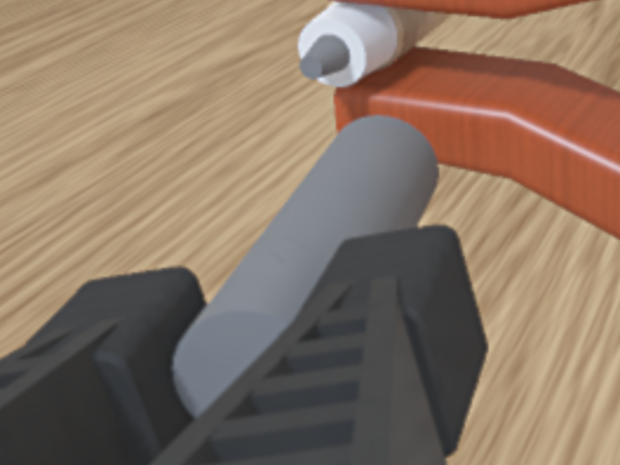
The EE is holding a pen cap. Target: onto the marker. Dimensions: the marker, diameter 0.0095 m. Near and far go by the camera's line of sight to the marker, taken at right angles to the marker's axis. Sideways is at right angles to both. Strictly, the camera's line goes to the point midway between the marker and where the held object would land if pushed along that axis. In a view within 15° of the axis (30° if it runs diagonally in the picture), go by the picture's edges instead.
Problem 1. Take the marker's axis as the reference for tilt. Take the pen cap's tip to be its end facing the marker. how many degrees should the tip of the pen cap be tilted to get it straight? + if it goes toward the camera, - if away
+9.7°

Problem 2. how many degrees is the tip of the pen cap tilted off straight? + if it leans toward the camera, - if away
-9.7°

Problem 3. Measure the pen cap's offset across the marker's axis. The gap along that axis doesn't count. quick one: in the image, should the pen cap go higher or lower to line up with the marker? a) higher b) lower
a
